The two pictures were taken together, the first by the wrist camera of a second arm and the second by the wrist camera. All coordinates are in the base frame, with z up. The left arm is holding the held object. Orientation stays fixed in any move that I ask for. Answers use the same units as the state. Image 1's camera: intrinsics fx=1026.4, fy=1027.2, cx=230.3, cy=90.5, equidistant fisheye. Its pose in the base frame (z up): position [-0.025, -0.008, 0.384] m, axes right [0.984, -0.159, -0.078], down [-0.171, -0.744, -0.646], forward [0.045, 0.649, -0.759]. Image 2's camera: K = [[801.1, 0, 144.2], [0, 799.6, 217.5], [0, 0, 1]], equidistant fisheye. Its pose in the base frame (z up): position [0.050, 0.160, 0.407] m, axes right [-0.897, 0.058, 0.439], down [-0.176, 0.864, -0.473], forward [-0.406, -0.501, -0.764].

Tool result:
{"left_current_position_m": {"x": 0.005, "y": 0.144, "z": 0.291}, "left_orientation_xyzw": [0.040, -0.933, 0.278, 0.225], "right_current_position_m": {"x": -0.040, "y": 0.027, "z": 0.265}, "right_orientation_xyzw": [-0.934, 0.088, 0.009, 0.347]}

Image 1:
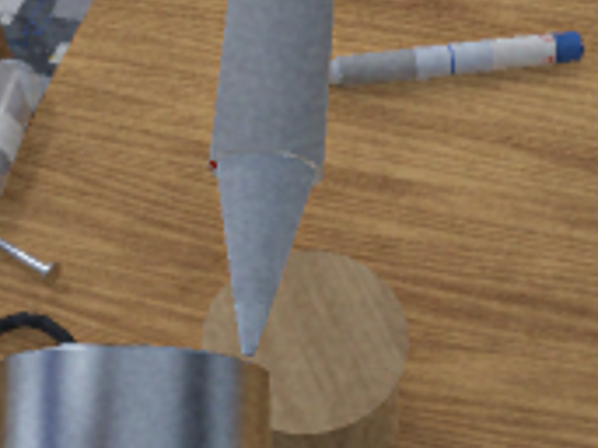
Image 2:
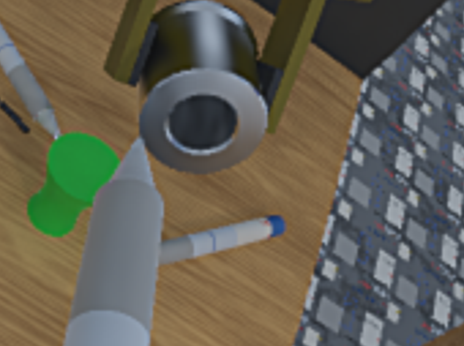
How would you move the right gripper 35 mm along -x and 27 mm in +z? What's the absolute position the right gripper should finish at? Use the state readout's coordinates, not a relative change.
{"x": -0.075, "y": 0.027, "z": 0.292}
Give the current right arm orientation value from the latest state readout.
[-0.934, 0.088, 0.009, 0.347]
